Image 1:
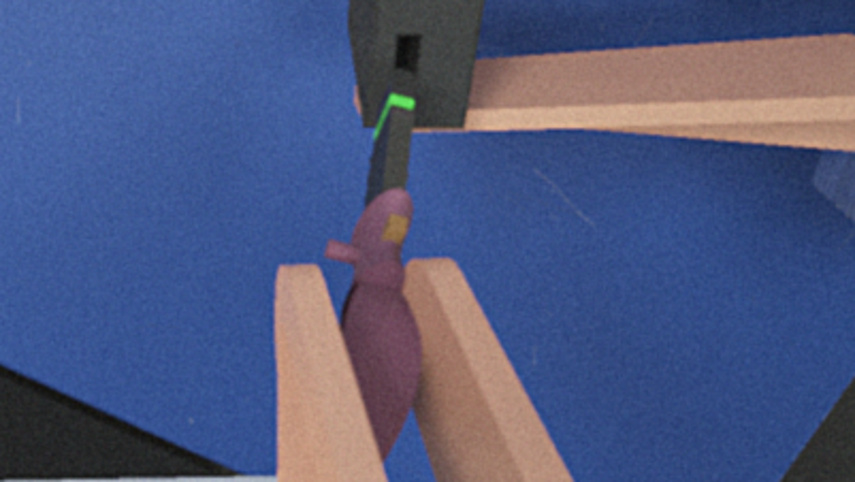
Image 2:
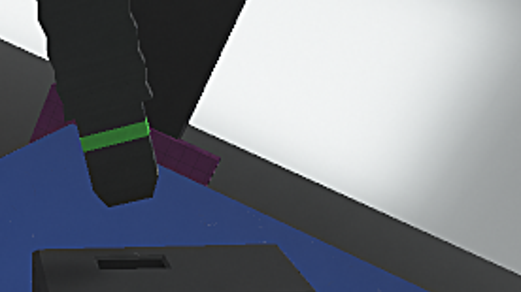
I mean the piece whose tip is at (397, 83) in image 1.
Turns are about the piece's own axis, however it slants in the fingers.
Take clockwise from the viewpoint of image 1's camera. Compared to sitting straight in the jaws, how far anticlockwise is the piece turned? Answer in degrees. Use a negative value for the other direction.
-9
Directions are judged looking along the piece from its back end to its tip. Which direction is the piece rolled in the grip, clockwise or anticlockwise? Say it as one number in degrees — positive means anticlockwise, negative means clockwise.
-9
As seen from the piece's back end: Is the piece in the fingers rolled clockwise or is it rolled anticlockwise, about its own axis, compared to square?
clockwise
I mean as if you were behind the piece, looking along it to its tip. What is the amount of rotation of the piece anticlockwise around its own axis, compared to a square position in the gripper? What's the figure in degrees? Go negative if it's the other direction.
-9
